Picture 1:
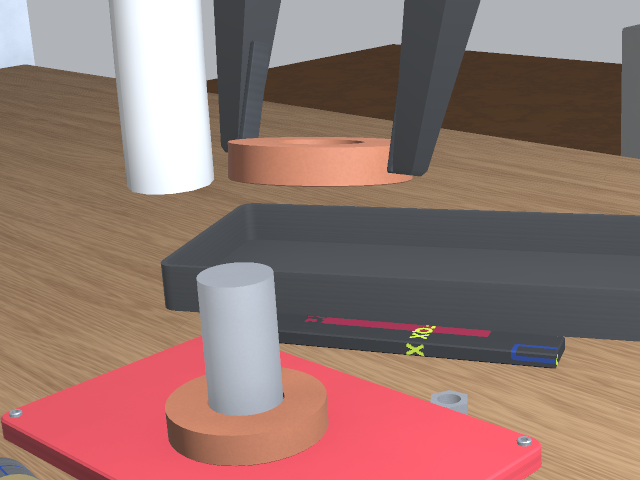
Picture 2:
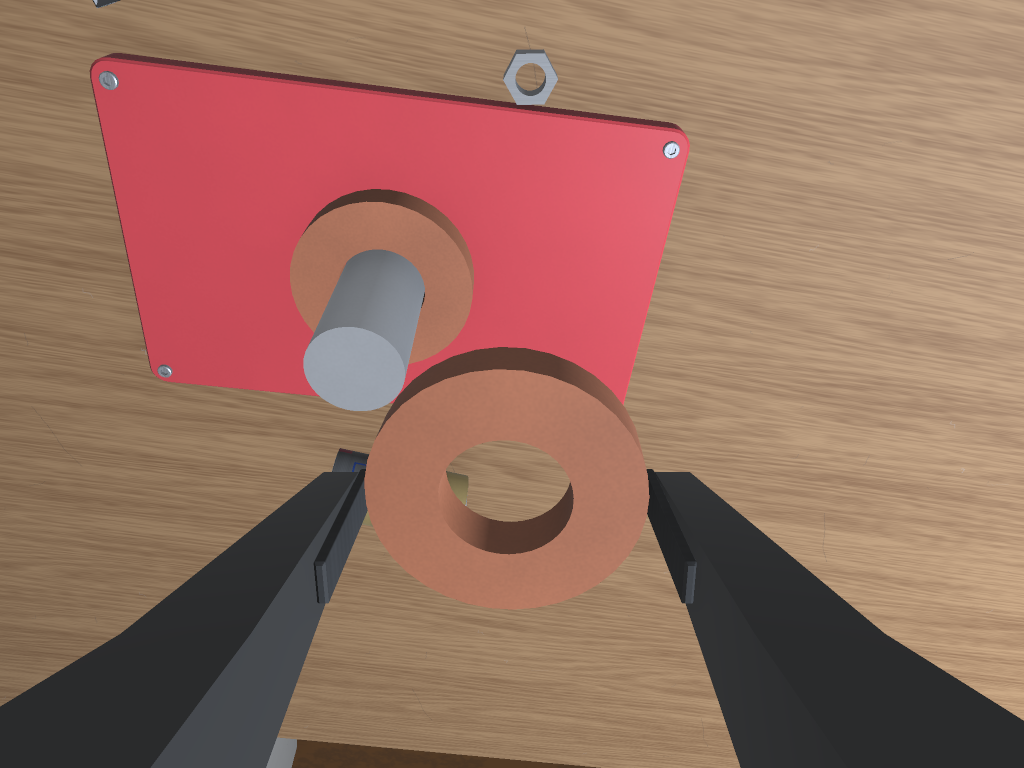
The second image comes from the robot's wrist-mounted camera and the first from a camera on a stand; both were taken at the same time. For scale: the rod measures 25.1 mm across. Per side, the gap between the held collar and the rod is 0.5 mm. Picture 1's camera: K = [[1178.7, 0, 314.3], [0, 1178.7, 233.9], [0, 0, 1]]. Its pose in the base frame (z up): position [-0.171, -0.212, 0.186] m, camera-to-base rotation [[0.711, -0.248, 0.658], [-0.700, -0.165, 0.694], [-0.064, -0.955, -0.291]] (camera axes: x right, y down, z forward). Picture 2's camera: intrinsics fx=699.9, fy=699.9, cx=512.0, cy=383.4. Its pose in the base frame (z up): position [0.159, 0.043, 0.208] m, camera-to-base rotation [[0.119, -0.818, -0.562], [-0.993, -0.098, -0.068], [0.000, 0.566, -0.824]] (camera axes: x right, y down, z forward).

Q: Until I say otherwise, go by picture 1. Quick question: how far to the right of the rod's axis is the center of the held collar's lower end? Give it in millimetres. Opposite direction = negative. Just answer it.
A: 28.6
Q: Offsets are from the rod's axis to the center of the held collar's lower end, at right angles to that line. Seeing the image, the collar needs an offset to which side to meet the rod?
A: The left
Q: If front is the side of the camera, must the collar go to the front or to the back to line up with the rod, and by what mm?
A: To the back, 25.6 mm.
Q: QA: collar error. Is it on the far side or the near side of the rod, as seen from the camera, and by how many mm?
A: Near side, 25.6 mm
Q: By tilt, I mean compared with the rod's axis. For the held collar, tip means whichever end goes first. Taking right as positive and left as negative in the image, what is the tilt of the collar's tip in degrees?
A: -4.3°
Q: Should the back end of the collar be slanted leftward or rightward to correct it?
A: It should be slanted leftward.
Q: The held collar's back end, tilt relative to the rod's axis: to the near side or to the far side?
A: Far side
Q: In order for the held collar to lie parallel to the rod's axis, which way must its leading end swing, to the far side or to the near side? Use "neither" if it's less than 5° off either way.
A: Far side
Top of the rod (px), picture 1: (234, 274)
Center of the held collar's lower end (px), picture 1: (320, 178)
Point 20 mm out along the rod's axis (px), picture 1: (229, 215)
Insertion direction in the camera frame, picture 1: [0.06, 0.95, 0.29]
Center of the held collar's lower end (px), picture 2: (508, 469)
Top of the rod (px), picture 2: (354, 370)
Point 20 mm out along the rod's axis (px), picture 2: (337, 419)
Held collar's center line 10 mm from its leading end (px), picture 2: (505, 497)
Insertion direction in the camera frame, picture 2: [0.00, -0.57, 0.82]
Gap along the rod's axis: 36.5 mm
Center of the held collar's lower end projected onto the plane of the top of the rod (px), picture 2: (509, 371)
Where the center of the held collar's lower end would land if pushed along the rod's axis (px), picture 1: (327, 294)
